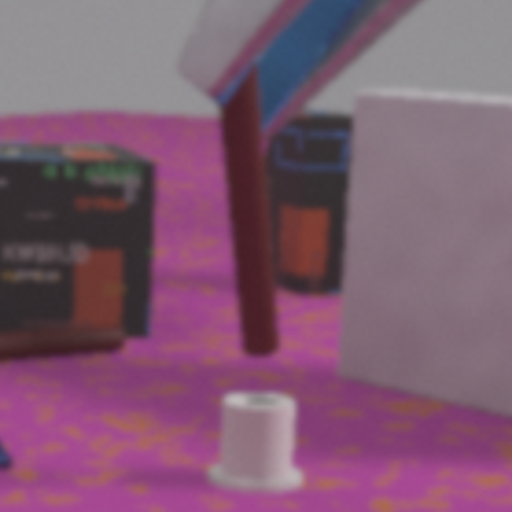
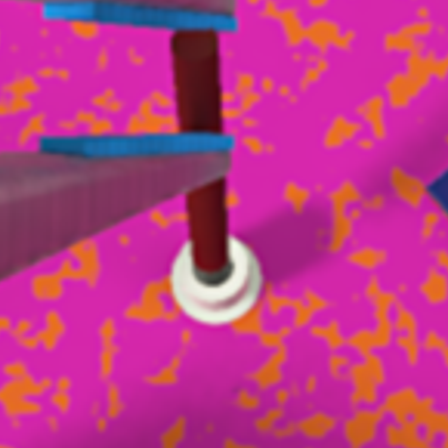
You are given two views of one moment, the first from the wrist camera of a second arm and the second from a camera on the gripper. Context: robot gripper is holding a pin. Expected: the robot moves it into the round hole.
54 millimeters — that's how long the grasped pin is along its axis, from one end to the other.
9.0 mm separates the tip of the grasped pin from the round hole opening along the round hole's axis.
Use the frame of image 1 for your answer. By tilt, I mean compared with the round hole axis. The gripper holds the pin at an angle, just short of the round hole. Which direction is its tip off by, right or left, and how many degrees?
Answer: Right, 7.1 degrees

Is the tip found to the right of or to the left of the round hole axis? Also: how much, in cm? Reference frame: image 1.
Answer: 0.01 cm left

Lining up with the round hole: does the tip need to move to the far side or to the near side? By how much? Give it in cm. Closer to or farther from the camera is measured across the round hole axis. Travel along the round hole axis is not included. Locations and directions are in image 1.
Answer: 0.00 cm

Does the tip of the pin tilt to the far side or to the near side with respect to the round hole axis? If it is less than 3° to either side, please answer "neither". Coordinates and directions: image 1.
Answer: Far side

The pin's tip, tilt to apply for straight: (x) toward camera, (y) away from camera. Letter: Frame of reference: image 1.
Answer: x
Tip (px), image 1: (261, 348)
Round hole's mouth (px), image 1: (259, 400)
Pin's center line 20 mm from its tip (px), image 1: (251, 239)
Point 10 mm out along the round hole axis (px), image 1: (262, 342)
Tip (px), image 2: (210, 256)
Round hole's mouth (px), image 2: (212, 266)
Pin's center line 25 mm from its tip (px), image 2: (203, 169)
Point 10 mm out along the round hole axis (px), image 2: (209, 255)
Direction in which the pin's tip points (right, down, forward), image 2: [0.03, 0.68, 0.73]
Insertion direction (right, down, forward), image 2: [0.04, 0.40, 0.92]
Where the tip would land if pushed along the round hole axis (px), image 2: (213, 266)
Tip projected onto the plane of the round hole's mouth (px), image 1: (258, 400)

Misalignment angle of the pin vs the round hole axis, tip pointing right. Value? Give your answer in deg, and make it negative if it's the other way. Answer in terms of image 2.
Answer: -0.5

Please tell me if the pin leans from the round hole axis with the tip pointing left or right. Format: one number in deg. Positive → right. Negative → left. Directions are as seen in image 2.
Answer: -0.5
